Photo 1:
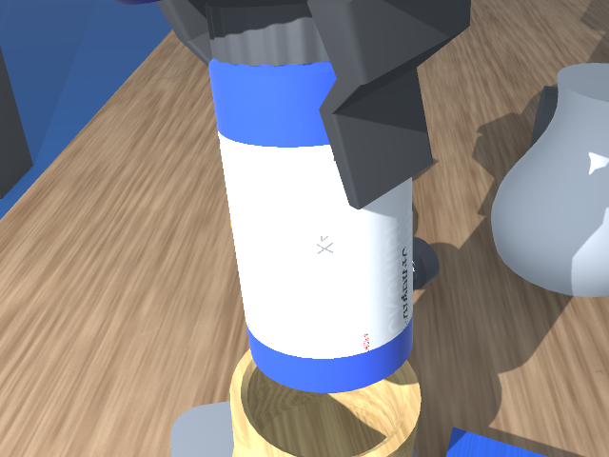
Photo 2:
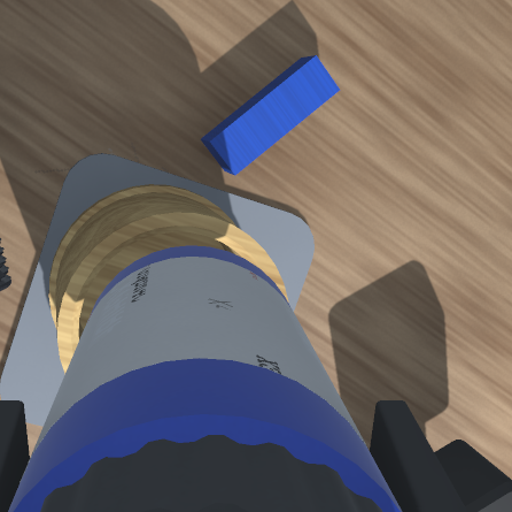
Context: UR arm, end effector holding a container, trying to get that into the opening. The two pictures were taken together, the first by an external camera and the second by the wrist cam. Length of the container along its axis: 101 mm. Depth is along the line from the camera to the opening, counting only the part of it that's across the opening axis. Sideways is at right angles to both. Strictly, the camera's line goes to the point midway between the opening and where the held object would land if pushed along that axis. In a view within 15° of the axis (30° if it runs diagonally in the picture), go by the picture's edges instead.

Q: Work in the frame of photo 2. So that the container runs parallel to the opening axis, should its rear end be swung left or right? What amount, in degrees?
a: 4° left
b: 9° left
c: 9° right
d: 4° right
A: c

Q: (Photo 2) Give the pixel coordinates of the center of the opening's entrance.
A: (177, 329)

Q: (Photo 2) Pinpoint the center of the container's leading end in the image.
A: (191, 348)

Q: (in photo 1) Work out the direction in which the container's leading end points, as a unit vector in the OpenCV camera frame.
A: [0.09, 0.90, 0.42]

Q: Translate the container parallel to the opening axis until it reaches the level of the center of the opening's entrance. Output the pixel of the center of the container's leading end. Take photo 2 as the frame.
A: (176, 322)

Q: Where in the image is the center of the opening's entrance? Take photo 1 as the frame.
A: (324, 387)

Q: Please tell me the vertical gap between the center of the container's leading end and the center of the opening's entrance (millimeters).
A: 19.0 mm

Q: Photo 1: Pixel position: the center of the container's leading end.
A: (331, 343)

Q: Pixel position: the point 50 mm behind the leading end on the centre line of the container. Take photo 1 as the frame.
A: (319, 193)

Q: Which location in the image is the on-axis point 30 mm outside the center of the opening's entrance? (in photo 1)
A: (327, 319)

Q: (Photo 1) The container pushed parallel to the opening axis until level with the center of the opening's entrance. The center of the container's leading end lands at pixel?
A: (329, 385)

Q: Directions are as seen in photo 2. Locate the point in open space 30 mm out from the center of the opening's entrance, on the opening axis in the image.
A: (202, 373)

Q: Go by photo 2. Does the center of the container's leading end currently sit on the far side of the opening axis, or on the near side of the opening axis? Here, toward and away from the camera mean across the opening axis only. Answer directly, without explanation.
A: Near side

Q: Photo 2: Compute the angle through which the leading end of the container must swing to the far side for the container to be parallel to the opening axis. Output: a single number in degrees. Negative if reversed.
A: -5

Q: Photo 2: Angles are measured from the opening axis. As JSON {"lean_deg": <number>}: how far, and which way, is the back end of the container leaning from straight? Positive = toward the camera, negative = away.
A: {"lean_deg": 5}

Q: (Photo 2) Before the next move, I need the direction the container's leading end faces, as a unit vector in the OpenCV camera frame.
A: [0.00, -0.14, 0.99]

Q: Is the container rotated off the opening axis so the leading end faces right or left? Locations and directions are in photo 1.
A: Right

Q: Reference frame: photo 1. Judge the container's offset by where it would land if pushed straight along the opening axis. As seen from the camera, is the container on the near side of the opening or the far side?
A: far

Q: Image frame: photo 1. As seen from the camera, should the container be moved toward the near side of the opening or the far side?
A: near
